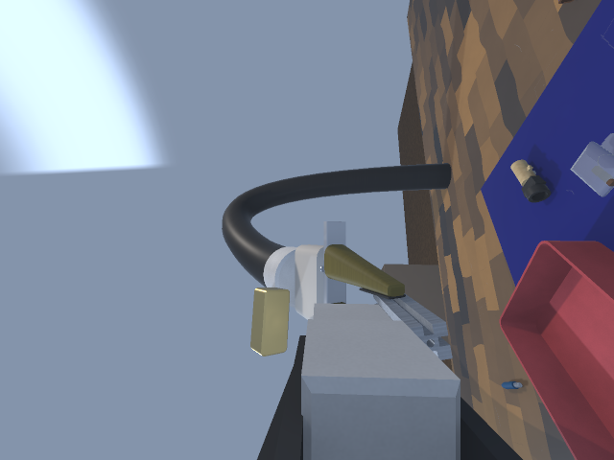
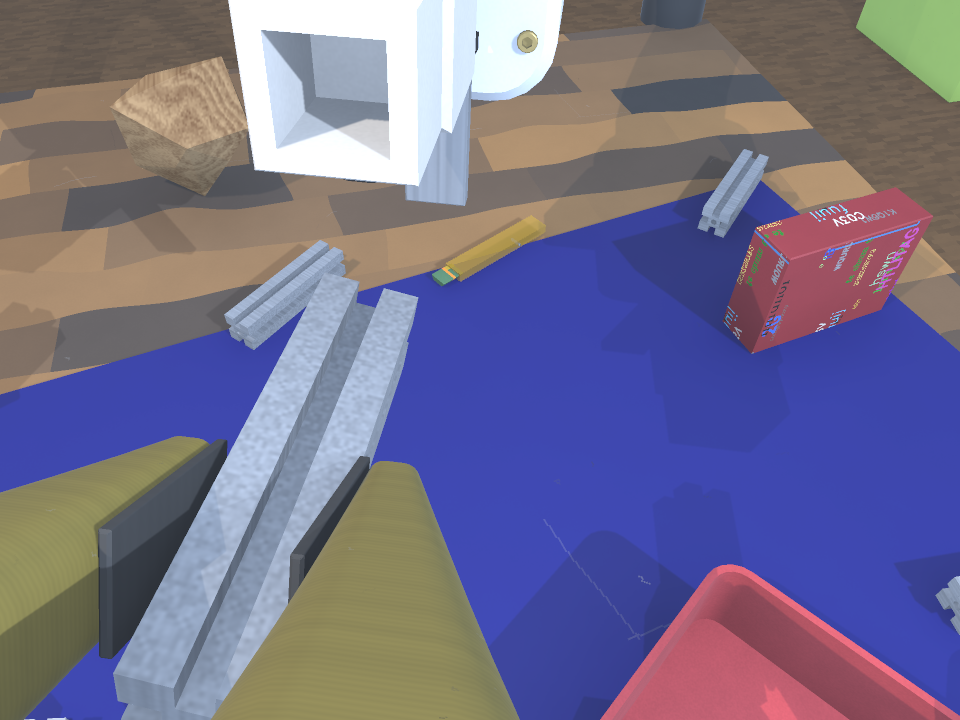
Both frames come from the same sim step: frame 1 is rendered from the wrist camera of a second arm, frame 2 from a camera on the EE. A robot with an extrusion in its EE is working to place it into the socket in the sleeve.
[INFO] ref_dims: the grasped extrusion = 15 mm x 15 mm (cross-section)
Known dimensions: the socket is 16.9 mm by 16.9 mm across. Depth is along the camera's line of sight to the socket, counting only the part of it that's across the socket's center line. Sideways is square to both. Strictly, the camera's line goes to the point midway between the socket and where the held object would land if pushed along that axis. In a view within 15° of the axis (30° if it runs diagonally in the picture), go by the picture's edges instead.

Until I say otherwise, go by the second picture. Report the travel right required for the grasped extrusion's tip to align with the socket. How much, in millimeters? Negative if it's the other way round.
-19.6
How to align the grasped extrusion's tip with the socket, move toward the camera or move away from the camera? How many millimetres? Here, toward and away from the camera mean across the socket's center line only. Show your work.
The second picture: leading end at [365, 321], socket at [328, 97]
The first picture: leading end at [430, 343], socket at [346, 335]
Let g be the gap along the axis, d the offset away from the second picture's camera, and s the offset to the right in the second picture
s ≈ 19.6 mm
In the second picture it looks 24.3 mm out along the axis: 0.47 g + 0.87 d - 0.16 s = 24.3
In the first picture it looks 32.2 mm across the axis (right is positive): 0.98 d + 0.19 s = 32.2
Solving: g = 4.6 mm, d = 29.1 mm
Answer: 29.1 mm toward
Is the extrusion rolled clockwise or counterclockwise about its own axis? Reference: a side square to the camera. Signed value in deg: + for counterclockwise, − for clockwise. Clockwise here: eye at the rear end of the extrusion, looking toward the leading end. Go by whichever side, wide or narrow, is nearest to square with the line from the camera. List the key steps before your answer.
Across its leading end, its midline runs from [320, 309] to [410, 333]
Square to the camera, that would run from [321, 303] to [408, 339]
So it's rolled about 10° counterclockwise
Answer: 10
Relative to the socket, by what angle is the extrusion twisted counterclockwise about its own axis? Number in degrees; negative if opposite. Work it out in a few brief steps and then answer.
Across its leading end, its midline runs from [320, 309] to [410, 333]
Matched to the socket, that would run from [320, 316] to [411, 327]
So it's rolled about 10° clockwise
Answer: -10
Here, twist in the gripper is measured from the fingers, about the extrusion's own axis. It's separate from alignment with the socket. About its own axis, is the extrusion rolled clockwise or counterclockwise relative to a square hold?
Clockwise
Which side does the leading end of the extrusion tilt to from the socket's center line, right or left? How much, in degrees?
1° right
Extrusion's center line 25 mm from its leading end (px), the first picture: [407, 320]
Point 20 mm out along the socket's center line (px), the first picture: [341, 317]
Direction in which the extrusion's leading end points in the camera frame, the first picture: [-0.04, 0.01, -1.00]
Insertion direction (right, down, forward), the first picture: [-0.05, 0.00, -1.00]
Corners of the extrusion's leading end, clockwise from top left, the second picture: [324, 272], [418, 297], [403, 367], [316, 344]
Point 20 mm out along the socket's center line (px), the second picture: [281, 162]
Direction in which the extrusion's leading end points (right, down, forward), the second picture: [0.14, -0.62, 0.77]
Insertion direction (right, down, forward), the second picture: [0.13, -0.63, 0.77]
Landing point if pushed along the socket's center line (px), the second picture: [372, 303]
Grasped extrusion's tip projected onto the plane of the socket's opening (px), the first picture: [436, 348]
